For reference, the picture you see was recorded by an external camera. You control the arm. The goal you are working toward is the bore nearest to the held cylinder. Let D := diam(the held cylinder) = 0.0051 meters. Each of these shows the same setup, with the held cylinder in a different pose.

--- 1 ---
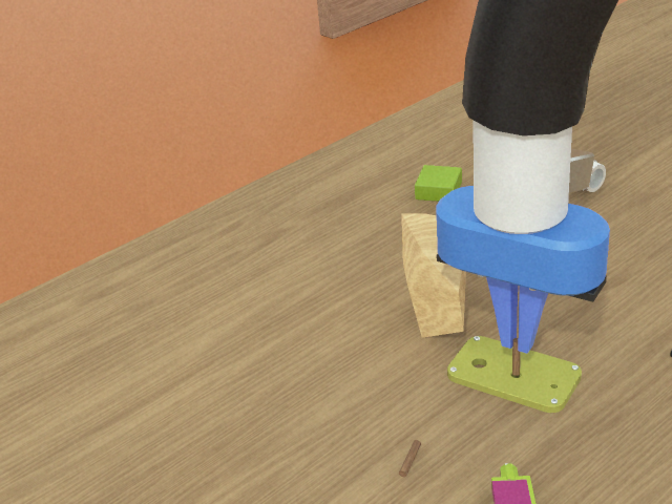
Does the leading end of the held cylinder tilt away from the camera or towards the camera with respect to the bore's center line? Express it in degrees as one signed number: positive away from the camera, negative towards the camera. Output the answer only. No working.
0
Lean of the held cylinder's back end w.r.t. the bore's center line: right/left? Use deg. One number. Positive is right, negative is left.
0
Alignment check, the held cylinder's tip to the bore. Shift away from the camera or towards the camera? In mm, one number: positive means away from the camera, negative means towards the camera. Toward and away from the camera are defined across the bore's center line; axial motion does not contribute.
0
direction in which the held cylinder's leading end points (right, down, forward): [0.08, 0.84, 0.54]

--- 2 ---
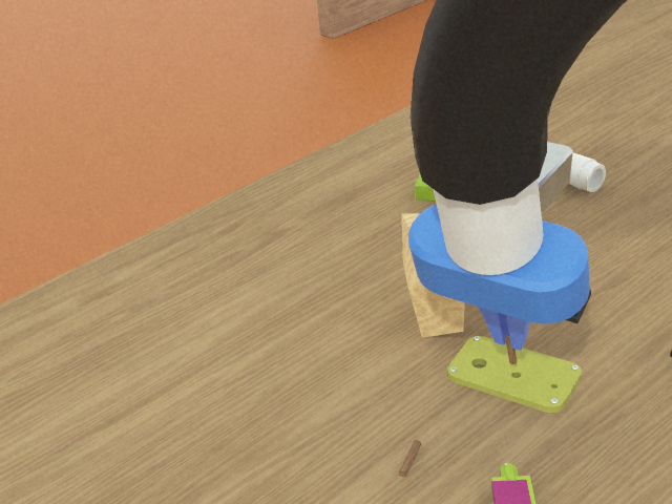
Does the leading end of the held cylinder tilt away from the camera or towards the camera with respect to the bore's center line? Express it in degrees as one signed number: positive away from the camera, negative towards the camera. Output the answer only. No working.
17
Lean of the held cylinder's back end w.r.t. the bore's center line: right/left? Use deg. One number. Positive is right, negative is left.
-6
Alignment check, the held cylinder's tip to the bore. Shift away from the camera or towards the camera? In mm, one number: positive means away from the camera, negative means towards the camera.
-2
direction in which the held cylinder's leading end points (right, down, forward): [0.23, 0.63, 0.74]

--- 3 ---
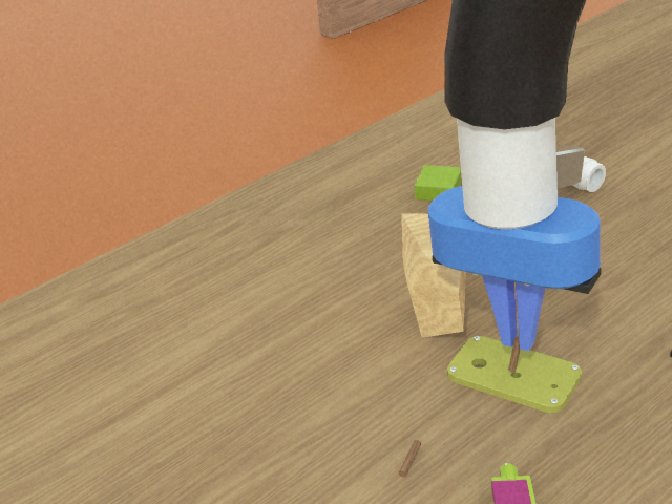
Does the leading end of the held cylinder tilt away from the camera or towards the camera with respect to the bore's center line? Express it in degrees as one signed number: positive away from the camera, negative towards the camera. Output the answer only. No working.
3
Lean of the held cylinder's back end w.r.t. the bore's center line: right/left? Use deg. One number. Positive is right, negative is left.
8
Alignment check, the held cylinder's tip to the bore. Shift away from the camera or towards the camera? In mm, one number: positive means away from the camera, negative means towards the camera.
-2
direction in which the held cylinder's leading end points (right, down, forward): [-0.04, 0.79, 0.61]

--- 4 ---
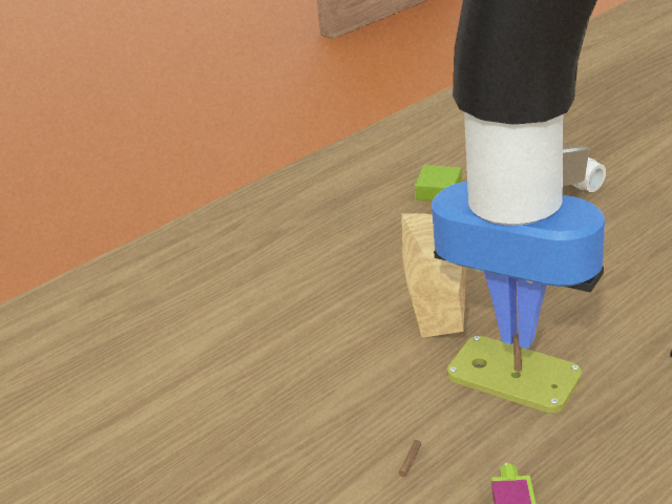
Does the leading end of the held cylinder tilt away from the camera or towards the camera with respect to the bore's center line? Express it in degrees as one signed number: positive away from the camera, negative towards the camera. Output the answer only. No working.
1
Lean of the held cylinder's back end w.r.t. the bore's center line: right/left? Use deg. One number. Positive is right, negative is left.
-2
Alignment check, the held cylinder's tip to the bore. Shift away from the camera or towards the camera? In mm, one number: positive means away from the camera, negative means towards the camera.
0
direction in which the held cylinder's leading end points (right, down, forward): [0.13, 0.83, 0.55]
